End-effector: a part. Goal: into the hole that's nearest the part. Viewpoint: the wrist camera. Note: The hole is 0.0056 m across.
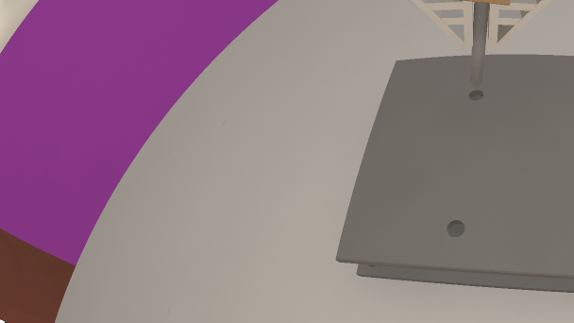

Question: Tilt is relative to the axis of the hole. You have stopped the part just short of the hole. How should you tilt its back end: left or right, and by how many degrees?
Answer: Left, 10.6°
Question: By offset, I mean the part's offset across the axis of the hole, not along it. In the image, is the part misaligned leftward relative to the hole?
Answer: No
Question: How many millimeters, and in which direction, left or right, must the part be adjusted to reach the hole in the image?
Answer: 0.7 mm, left
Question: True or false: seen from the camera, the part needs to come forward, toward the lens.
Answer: False
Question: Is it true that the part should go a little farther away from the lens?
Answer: Yes
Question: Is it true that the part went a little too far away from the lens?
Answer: No
